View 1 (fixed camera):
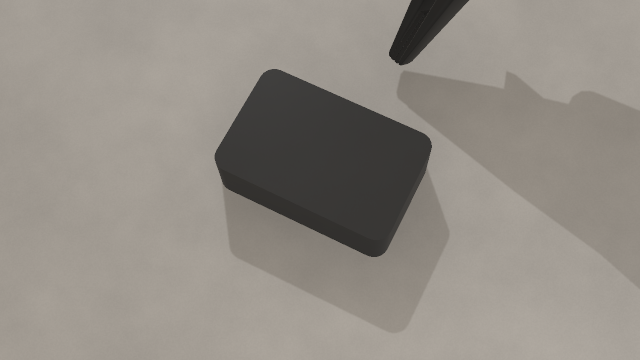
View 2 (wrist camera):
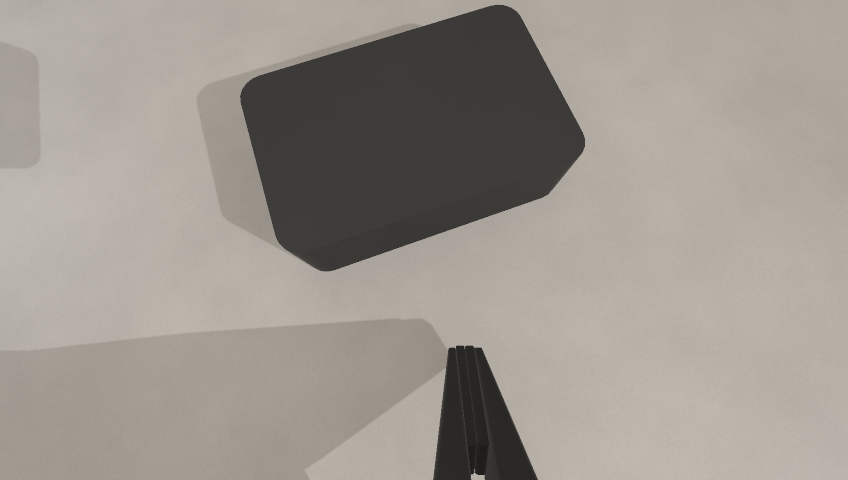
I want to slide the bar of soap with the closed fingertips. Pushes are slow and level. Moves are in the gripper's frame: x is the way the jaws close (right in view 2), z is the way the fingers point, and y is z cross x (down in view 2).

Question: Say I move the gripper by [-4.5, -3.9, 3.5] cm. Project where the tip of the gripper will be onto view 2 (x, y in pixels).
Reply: [319, 192]

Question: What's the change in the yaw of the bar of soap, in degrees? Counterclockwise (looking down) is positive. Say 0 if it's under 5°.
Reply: -26
